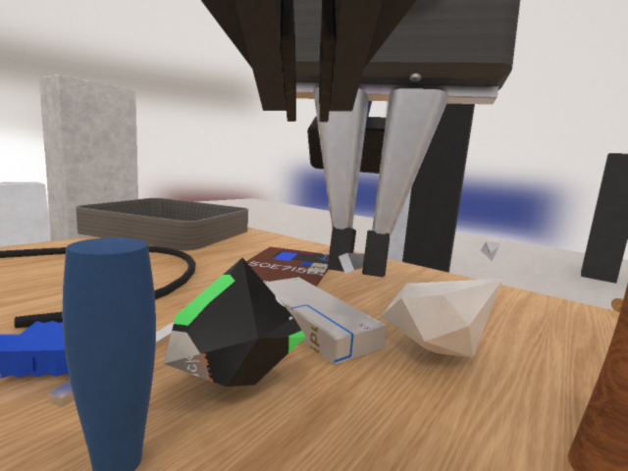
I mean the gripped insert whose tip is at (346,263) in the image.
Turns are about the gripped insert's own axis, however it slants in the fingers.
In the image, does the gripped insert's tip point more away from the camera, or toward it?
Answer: toward

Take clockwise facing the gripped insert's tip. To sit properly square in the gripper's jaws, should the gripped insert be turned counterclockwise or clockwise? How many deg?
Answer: 29° clockwise

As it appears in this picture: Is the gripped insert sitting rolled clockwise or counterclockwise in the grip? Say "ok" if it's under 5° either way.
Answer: counterclockwise

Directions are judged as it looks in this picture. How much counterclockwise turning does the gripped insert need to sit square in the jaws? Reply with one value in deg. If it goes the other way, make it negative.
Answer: -29
